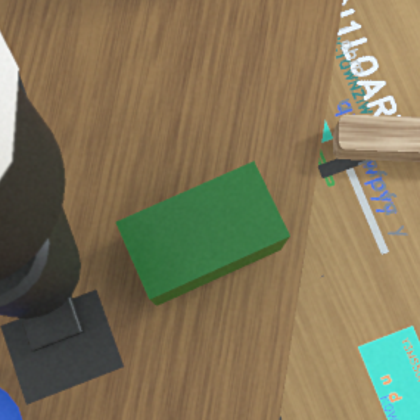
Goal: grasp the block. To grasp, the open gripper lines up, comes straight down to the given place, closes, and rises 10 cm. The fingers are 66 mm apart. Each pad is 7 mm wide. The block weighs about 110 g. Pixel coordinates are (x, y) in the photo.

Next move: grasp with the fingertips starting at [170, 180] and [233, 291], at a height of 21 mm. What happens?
It's held firmly, and lifts cleanly.
